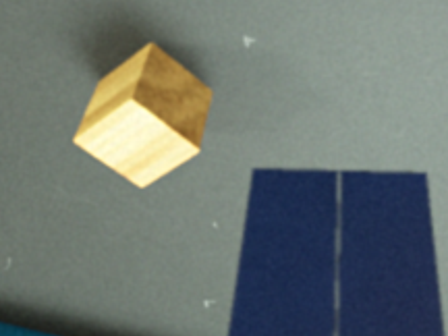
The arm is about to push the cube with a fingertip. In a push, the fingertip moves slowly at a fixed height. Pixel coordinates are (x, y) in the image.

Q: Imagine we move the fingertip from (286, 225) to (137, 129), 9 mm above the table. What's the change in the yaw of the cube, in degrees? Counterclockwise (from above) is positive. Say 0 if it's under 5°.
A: -41
